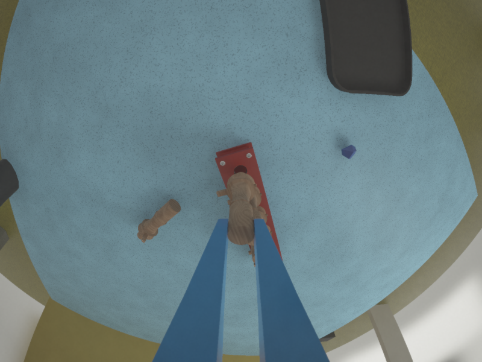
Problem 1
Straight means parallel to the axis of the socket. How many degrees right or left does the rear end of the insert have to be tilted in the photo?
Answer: 3° right.
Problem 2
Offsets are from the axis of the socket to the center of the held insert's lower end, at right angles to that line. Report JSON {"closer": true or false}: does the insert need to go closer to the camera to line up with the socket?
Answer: {"closer": true}
